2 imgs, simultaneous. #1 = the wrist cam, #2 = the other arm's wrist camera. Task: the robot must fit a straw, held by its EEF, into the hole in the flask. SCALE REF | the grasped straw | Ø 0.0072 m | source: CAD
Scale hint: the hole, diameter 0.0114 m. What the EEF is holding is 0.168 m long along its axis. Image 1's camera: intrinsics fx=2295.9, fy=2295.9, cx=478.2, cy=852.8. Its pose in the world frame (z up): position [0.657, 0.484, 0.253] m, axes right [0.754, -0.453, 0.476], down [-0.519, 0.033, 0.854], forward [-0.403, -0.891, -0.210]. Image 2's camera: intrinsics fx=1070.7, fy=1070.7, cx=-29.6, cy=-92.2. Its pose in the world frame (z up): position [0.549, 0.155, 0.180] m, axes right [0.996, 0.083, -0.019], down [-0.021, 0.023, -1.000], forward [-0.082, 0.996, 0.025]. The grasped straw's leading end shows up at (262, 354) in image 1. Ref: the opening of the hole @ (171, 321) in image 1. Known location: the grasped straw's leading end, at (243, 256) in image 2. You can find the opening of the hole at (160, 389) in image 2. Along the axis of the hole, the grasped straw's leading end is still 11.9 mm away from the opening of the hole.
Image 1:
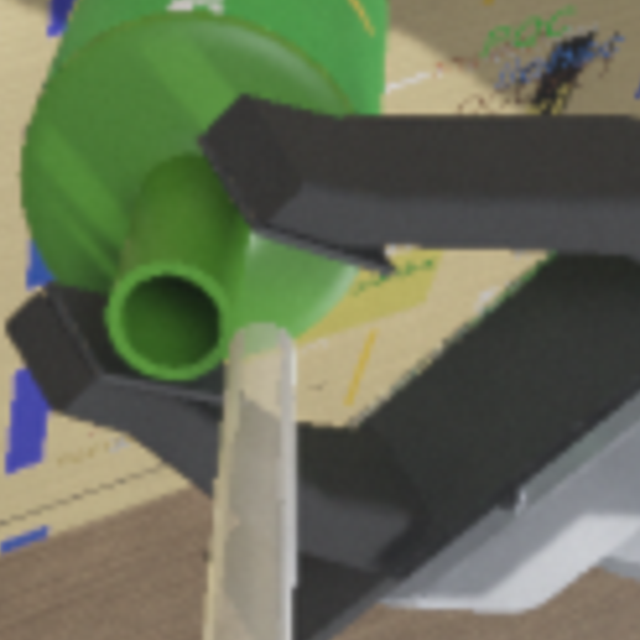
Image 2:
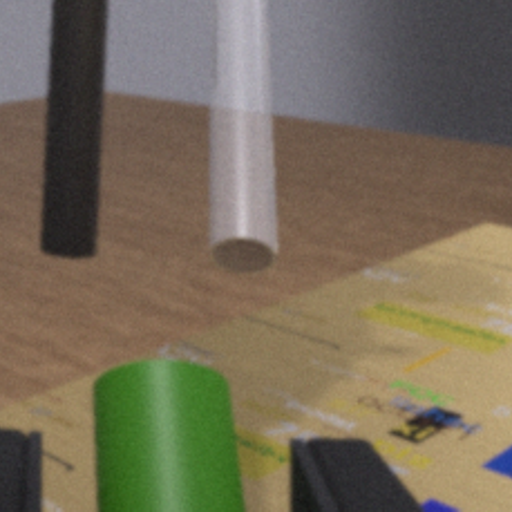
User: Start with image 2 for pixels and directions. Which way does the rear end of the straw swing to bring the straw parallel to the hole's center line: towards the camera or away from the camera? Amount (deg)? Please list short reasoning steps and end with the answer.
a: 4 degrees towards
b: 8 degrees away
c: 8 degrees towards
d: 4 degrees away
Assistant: Leading end at (243, 256)
30 mm back along its center line: (239, 52)
If it were straight, that would be at (210, 42)
The difference has a component of 11.4 px away from the camera
At about 4.94 px/mm, that's 11.4 / 4.94 = 2.3 mm
Its rear end leans asin(2.3 / 30) = 4° that way, so its leading end points towards the camera
Answer: a
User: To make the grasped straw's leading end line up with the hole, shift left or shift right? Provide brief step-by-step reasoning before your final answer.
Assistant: Leading end at (243, 256), hole at (160, 389)
Gap along the axis ≈ 11.9 mm
Pushed straight in, it lands at (259, 365)
Its miss has a component of 101.3 px right
Scale that way ≈ 9.94 px/mm
Offset = 101.3 / 9.94 = 10.2 mm
Answer: Left
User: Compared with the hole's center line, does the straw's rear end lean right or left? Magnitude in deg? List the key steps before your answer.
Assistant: Leading end at (243, 256)
30 mm back along its center line: (239, 52)
If it were straight, that would be at (210, 42)
The difference has a component of 28.0 px right
At about 7.93 px/mm, that's 28.0 / 7.93 = 3.5 mm
Its rear end leans asin(3.5 / 30) = 7° that way, so its leading end points left
Answer: Right, 7 degrees
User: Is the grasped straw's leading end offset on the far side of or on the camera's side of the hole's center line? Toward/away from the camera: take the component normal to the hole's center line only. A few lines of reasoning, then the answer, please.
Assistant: Image 2: leading end at (243, 256), hole at (160, 389)
Image 1: leading end at (262, 354), hole at (171, 321)
Let g be the gap along the axis, d the offset away from image 2's camera, and s the offset to the right in image 2
s ≈ 10.2 mm
In image 2 it looks 12.9 mm out along the axis: 0.92 g - 0.39 d + 0.02 s = 12.9
In image 1 it looks 10.1 mm across the axis (right is positive): -0.76 d + 0.65 s = 10.1
Solving: g = 11.9 mm, d = -4.6 mm
Answer: Camera's side
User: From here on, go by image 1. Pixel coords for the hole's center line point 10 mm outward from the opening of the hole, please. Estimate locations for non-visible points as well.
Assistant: (162, 362)
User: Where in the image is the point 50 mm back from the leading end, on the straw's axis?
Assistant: (252, 539)
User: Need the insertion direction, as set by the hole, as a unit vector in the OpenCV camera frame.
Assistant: [-0.01, -0.62, 0.78]
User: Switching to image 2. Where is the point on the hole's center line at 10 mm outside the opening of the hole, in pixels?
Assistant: (153, 298)
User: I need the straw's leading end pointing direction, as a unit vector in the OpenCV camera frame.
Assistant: [-0.18, 0.63, -0.75]
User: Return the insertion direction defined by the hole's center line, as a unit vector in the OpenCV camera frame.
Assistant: [-0.05, 0.68, -0.73]
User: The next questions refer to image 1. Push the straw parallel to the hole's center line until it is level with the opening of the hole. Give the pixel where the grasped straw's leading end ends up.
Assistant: (269, 306)
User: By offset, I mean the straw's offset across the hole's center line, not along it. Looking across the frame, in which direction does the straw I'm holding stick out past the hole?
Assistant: To the right.
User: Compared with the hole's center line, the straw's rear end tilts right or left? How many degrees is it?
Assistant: Right, 1 degree
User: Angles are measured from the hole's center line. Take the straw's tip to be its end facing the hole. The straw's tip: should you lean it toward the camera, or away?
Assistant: toward
